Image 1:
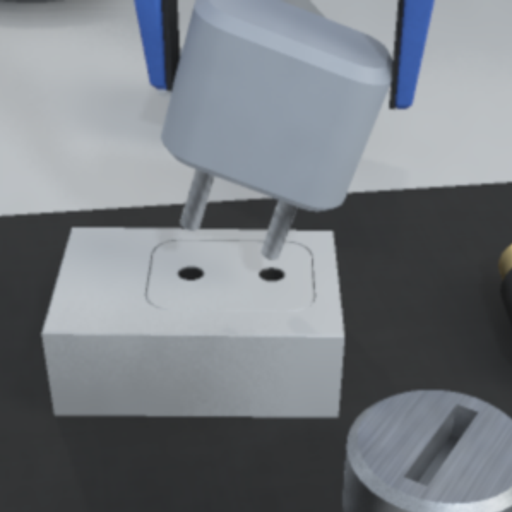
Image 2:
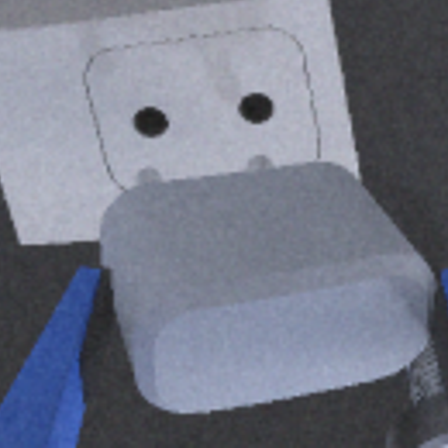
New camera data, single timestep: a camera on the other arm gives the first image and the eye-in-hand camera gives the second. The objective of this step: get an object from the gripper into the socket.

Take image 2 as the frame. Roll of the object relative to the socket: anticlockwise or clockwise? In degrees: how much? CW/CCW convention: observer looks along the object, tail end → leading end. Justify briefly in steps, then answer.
Across its leading end, its midline runs from (135, 178) to (270, 162)
Matched to the socket, that would run from (136, 188) to (269, 153)
So it's rolled about 10° clockwise
Final answer: Clockwise, 10°
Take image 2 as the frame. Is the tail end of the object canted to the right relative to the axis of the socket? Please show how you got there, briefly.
Leading end at (203, 171)
50 mm back along its center line: (293, 343)
If it were straight, that would be at (182, 355)
The difference has a component of 109.4 px to the right
At about 7.95 px/mm, that's 109.4 / 7.95 = 13.8 mm
Its tail end leans asin(13.8 / 50) = 16° that way, so its leading end points to the left
Final answer: Yes
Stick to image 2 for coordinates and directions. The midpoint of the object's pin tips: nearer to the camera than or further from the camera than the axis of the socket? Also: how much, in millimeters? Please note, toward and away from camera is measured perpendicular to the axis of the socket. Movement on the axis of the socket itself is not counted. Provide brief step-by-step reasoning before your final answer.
Image 2: leading end at (203, 171), socket at (203, 116)
Image 1: leading end at (229, 241), socket at (231, 273)
Let g be the gap along the axis, d the offset away from image 2's camera, and s the offset to the right in image 2
s ≈ 1.2 mm
In image 2 it looks 9.6 mm out along the axis: 0.46 g + 0.89 d - 0.01 s = 9.6
In image 1 it looks 7.3 mm out along the axis: 0.85 g - 0.5 d - 0.17 s = 7.3
Solving: g = 11.6 mm, d = 4.8 mm
Final answer: Further, 4.8 mm
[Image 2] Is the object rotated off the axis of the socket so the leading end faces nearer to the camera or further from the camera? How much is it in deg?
Further, 3°
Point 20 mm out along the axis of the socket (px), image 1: (230, 197)
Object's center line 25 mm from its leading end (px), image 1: (261, 143)
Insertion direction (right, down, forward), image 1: [-0.03, 0.77, 0.64]
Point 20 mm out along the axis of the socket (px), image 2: (196, 170)
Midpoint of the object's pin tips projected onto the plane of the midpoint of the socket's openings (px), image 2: (207, 139)
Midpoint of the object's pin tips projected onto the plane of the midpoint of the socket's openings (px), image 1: (229, 285)
